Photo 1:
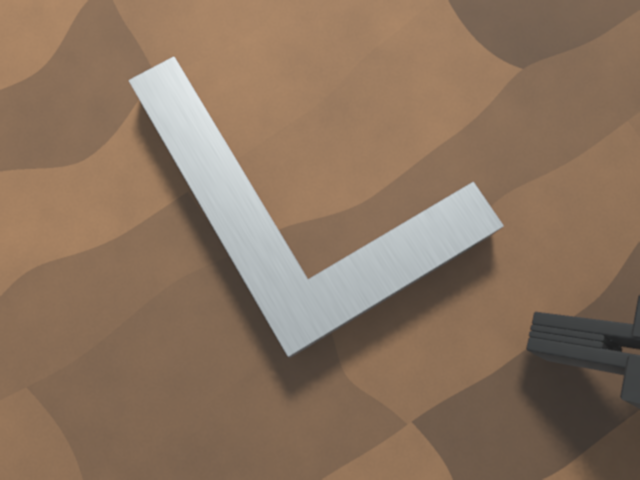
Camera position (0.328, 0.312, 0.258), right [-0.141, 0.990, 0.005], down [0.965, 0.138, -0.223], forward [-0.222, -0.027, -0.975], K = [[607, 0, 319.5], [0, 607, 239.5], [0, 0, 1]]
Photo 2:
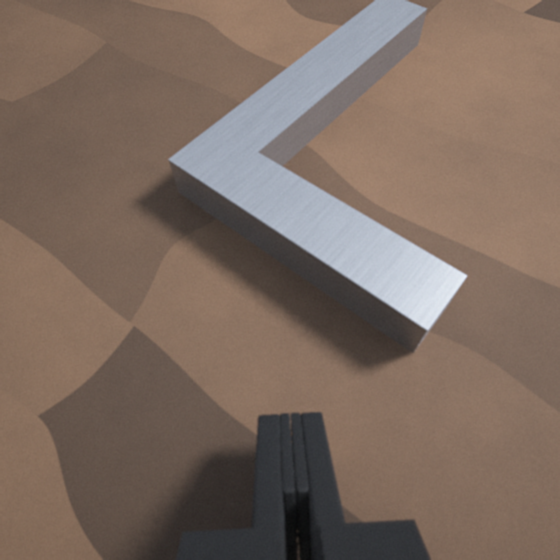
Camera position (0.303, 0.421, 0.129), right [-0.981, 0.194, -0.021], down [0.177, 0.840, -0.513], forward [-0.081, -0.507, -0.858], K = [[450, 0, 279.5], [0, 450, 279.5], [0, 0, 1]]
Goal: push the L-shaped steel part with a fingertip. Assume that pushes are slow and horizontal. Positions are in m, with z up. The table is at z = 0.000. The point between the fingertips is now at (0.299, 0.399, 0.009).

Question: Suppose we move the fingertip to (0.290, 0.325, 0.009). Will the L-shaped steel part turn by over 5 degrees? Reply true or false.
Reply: false

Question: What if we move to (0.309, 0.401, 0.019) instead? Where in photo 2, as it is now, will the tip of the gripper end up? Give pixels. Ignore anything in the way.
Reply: (251, 453)
